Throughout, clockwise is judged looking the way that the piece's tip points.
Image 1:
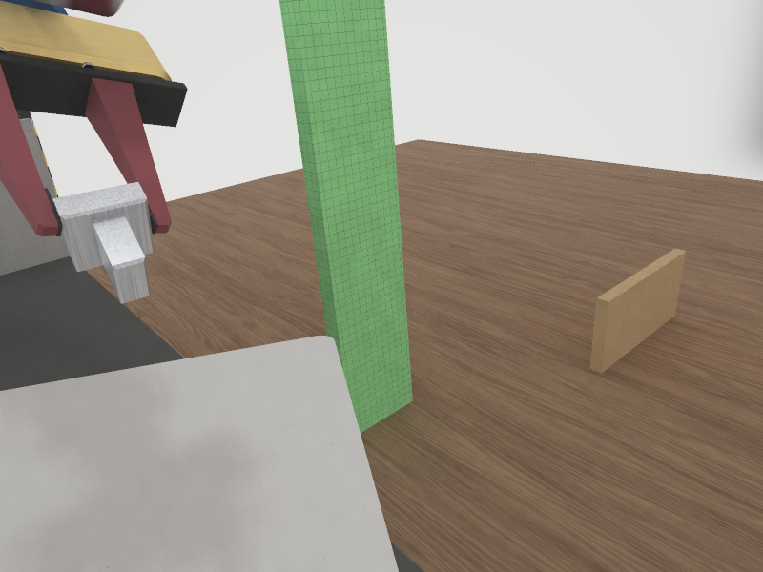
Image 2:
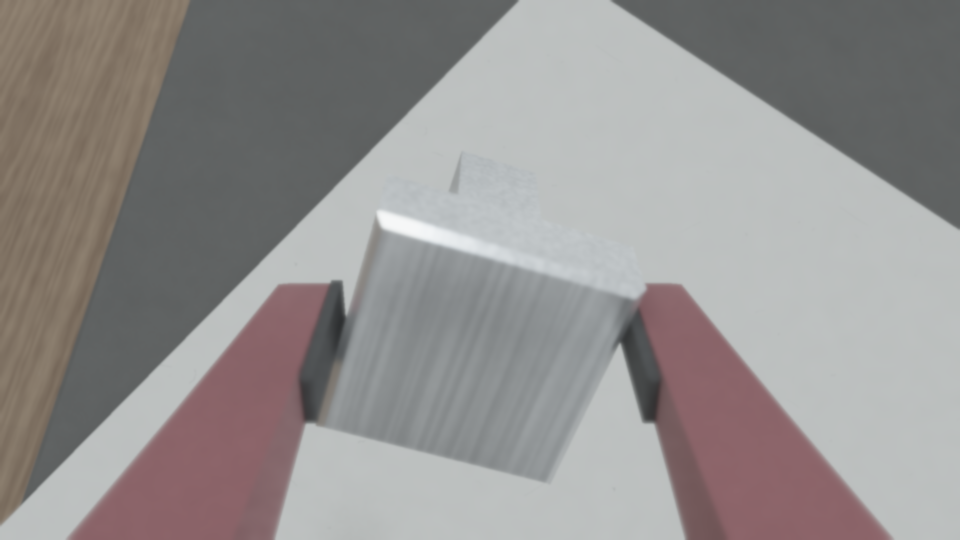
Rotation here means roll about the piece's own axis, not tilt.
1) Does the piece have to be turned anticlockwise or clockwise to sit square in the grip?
Anticlockwise
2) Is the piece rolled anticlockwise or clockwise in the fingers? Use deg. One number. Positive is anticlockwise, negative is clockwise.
-18
